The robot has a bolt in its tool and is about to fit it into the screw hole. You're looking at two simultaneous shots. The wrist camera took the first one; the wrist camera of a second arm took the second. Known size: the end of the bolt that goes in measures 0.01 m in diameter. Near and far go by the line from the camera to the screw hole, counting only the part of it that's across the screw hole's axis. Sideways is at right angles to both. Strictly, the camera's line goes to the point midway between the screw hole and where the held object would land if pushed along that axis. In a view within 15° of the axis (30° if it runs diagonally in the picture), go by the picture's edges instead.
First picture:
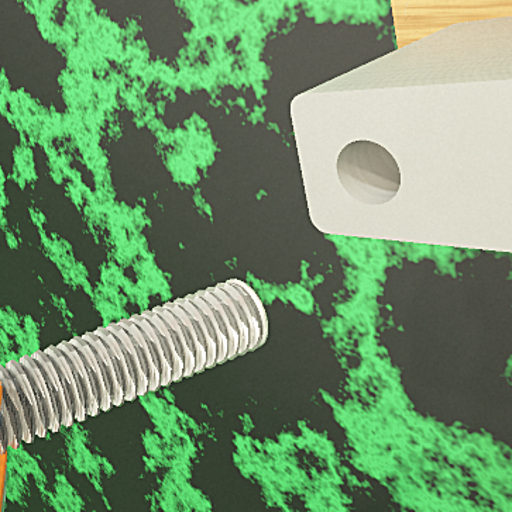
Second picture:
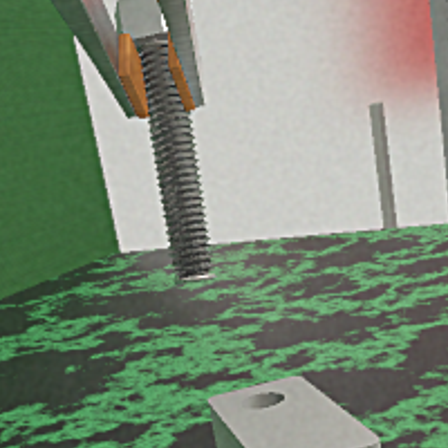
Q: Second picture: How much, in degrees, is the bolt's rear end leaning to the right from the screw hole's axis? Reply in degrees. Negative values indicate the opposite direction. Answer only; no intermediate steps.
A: 1.7

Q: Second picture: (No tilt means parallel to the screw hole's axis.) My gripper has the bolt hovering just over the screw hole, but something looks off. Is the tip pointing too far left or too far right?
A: Too far left.

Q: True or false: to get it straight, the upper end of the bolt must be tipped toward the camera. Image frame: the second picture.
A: True

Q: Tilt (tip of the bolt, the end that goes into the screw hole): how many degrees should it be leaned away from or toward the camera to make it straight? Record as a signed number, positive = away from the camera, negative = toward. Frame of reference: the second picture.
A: 14.0°
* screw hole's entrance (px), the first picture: (367,172)
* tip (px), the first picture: (246,312)
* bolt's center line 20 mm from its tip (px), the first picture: (119,362)
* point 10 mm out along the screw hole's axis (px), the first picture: (331,195)
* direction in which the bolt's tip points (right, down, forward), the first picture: [0.89, -0.24, 0.40]
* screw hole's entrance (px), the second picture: (262,400)
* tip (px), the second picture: (195,281)
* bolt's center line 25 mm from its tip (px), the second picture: (177,168)
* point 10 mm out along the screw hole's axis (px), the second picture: (254,360)
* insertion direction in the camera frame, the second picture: [0.15, 0.94, 0.31]
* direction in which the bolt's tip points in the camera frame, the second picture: [0.15, 0.99, 0.07]
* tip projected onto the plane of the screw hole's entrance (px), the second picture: (219,408)
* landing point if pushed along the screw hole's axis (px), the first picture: (363,230)

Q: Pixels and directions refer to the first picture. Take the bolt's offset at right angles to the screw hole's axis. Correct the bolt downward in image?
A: No

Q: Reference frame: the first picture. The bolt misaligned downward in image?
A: Yes
